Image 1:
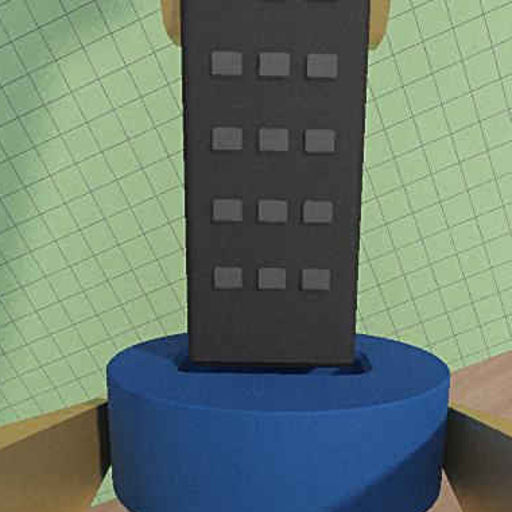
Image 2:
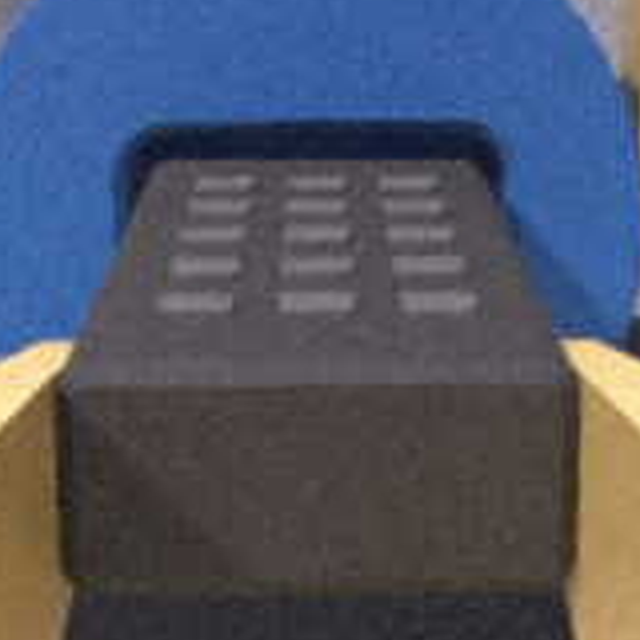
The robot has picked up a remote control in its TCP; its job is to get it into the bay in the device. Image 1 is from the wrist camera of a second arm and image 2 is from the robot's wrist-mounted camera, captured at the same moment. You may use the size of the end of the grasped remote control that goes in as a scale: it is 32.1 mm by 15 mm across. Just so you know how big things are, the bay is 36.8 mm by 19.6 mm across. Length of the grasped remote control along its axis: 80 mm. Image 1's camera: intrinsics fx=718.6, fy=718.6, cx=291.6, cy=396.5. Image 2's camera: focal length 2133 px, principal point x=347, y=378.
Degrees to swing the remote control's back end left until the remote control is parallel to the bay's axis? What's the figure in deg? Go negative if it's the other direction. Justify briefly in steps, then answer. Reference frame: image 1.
Leading end at x=271, y=358
50 mm back along its center line: x=274, y=90
If it were straight, that would be at x=274, y=90
The difference has a component of 0.0 px left
At about 5.54 px/mm, that's 0.0 / 5.54 = 0.0 mm
Its back end leans asin(0.0 / 50) = 0° that way
=> 0
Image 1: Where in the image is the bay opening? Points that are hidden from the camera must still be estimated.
x=271, y=359
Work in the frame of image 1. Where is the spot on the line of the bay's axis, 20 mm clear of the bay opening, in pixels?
x=272, y=258
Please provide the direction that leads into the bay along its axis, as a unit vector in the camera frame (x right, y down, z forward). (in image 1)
[-0.02, 0.96, 0.29]
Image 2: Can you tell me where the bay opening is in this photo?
x=316, y=234
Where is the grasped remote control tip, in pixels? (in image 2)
x=316, y=235
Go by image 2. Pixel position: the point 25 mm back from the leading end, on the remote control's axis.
x=317, y=290
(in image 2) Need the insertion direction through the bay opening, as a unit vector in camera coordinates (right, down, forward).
[-0.01, -0.25, 0.97]
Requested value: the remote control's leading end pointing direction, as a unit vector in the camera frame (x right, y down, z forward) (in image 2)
[-0.01, -0.25, 0.97]
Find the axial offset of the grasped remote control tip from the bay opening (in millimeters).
0.2
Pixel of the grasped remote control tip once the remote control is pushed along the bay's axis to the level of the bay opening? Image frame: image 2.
x=316, y=234
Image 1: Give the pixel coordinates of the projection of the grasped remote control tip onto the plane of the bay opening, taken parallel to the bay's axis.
x=271, y=359
